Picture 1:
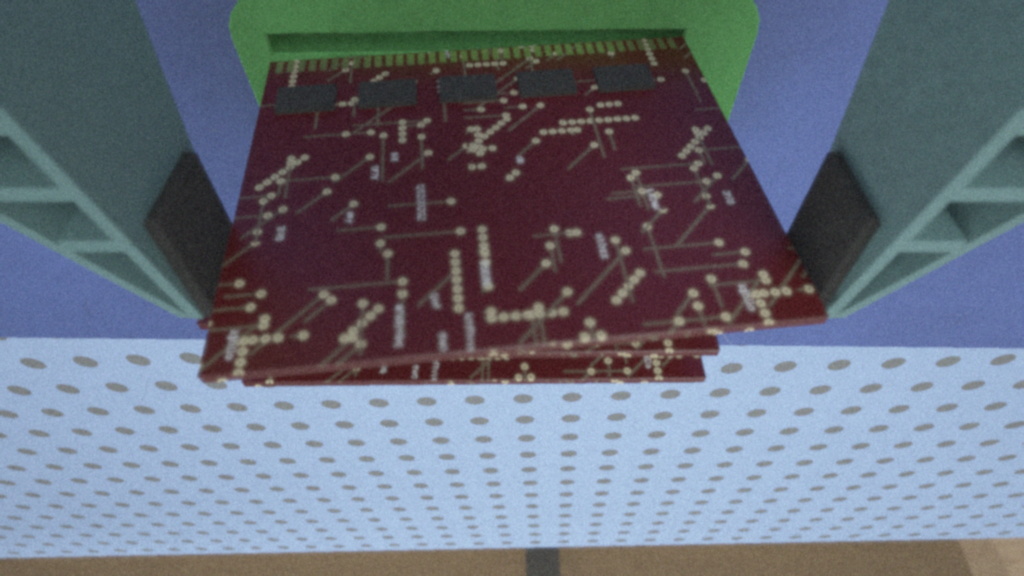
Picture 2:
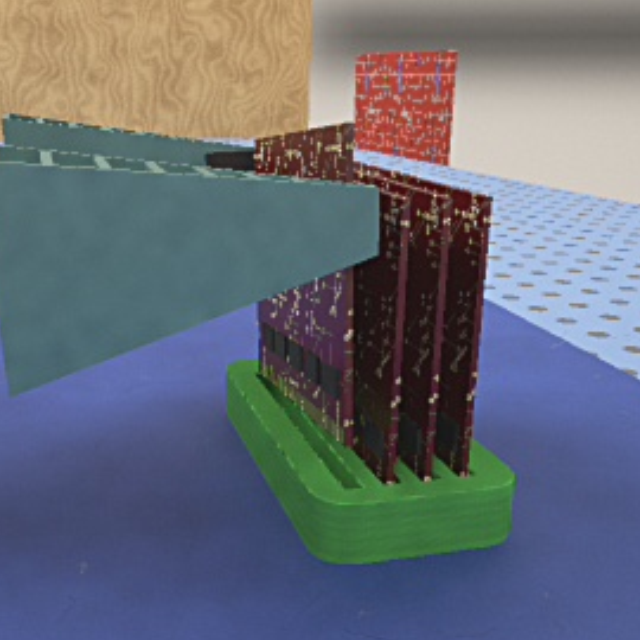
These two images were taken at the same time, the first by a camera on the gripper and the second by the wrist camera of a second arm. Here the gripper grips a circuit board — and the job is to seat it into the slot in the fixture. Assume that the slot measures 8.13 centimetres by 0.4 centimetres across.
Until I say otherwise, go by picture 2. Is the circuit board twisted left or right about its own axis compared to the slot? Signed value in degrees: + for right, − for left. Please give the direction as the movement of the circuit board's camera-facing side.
-1
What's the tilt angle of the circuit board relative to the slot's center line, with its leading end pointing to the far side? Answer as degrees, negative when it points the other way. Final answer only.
-6
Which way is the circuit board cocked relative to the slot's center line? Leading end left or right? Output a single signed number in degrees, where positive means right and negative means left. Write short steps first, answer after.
Leading end at (297, 403)
50 mm back along its center line: (295, 204)
If it were straight, that would be at (300, 206)
The difference has a component of 5.2 px left
At about 4.16 px/mm, that's 5.2 / 4.16 = 1.2 mm
Its back end leans asin(1.2 / 50) = 1° that way, so its leading end points right
=> +1
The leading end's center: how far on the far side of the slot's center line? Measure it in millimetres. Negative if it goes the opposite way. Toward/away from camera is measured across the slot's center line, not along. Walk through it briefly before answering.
Picture 2: leading end at (297, 403), slot at (300, 420)
Picture 1: leading end at (481, 52), slot at (475, 42)
Let g be the gap along the axis, d the offset away from picture 2's camera, and s the offset to the right in picture 2
s ≈ -0.8 mm
In picture 2 it looks 4.4 mm out along the axis: 0.93 g + 0.37 d = 4.4
In picture 1 it looks 1.2 mm across the axis (right is positive): 0.98 d - 0.18 s = 1.2
Solving: g = 4.3 mm, d = 1.1 mm
=> +1.1
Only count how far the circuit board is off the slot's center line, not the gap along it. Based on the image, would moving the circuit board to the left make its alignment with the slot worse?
Yes
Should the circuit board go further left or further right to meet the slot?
right
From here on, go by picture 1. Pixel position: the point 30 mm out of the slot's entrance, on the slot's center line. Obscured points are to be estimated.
(470, 140)
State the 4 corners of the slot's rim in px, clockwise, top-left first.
(266, 35), (684, 30), (680, 49), (273, 53)
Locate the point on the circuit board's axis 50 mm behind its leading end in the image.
(509, 248)
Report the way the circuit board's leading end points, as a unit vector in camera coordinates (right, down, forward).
[-0.11, -0.79, 0.60]
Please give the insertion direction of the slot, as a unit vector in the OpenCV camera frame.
[-0.01, -0.79, 0.61]
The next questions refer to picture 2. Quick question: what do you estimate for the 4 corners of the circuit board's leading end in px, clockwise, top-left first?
(260, 373), (265, 372), (348, 444), (341, 445)
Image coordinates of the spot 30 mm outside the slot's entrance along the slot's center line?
(302, 306)
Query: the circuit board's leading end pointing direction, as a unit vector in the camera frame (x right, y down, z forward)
[0.02, 0.97, 0.24]
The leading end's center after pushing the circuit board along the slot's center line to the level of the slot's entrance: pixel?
(297, 418)
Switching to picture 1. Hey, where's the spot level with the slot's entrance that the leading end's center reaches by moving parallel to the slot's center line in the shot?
(482, 39)
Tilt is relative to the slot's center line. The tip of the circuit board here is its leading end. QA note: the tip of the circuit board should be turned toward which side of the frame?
Right
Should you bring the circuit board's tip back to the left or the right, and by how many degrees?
The right, 6°
